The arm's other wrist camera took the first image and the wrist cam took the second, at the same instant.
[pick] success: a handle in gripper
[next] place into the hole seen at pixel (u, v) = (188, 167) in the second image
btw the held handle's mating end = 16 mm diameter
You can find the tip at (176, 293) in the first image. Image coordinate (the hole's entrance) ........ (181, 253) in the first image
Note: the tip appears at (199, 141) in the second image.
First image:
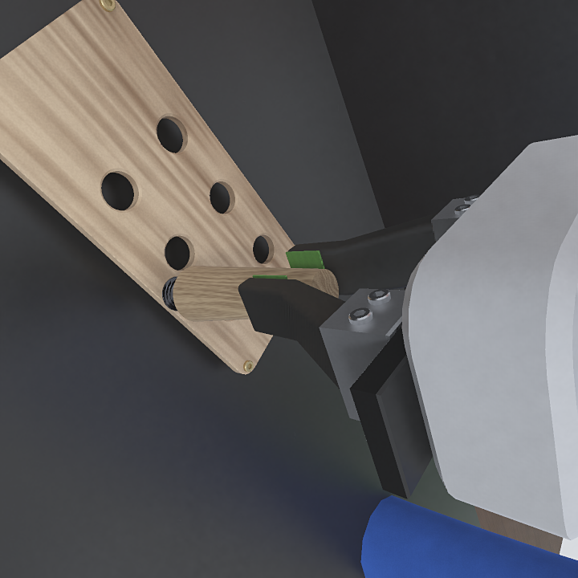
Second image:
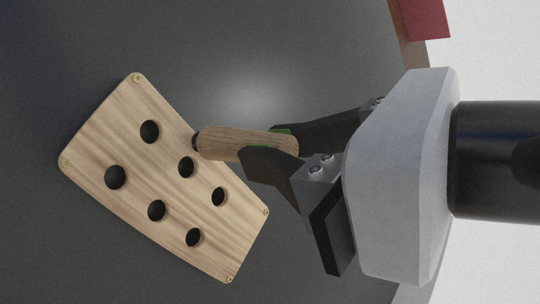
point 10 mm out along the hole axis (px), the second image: (195, 168)
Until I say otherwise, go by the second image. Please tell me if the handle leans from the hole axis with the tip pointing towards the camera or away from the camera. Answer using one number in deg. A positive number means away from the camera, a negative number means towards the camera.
1
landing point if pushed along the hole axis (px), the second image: (195, 141)
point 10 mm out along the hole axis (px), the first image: (193, 252)
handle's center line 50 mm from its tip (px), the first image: (252, 293)
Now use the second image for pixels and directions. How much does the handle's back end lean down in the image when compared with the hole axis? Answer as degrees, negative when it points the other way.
3
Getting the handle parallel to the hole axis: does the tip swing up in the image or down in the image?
down
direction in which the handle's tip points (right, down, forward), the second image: [-0.71, -0.08, 0.70]
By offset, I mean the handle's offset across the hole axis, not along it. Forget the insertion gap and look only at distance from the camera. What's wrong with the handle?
Too far from the camera.
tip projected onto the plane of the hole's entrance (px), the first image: (169, 293)
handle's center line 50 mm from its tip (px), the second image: (244, 145)
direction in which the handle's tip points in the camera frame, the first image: [-0.75, 0.02, 0.67]
